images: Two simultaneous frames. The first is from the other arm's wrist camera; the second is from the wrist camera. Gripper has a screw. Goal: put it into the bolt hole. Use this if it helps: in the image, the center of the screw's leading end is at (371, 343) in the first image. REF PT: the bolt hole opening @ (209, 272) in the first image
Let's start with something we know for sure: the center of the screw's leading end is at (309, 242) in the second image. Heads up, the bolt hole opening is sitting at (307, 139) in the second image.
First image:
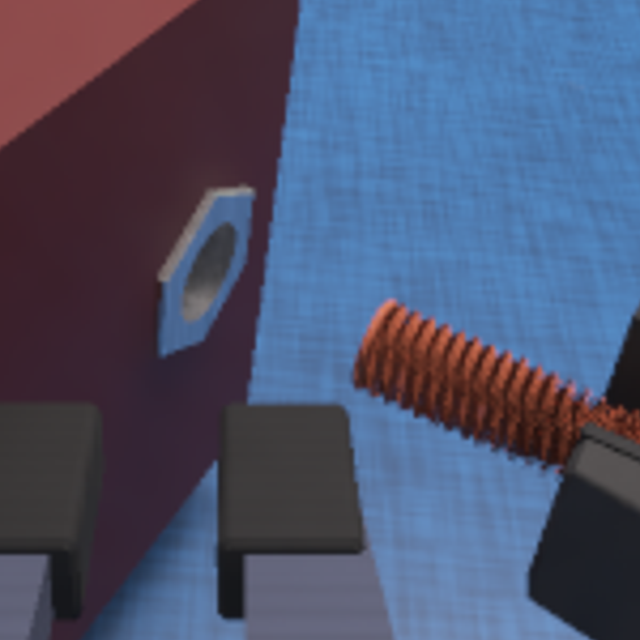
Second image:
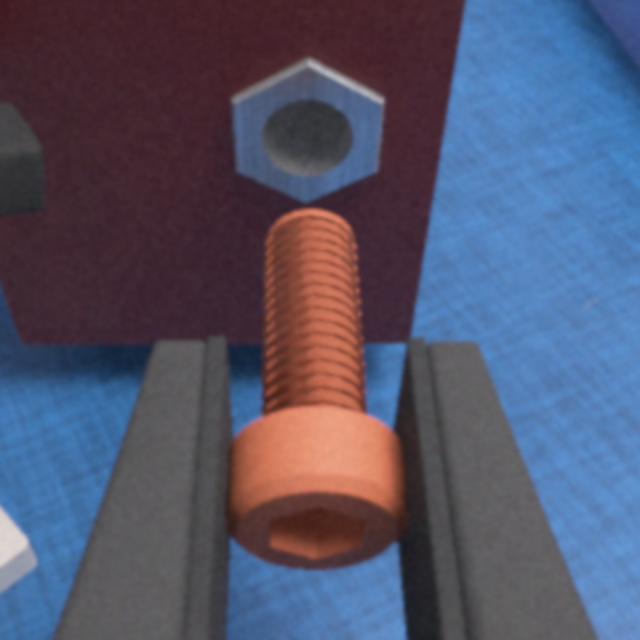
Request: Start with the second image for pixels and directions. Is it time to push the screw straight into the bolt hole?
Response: Yes. It's lined up and straight, so push it straight in.
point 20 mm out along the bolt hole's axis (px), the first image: (380, 349)
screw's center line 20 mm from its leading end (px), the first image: (563, 429)
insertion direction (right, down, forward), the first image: [-0.87, -0.34, 0.36]
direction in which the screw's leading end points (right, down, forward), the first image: [-0.87, -0.34, 0.36]
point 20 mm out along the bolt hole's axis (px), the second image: (310, 250)
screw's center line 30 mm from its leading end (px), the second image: (315, 476)
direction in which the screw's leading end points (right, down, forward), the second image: [0.00, -0.76, 0.65]
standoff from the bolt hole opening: 19.0 mm
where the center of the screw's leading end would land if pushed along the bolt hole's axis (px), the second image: (307, 137)
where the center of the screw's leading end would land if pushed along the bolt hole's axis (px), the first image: (209, 270)
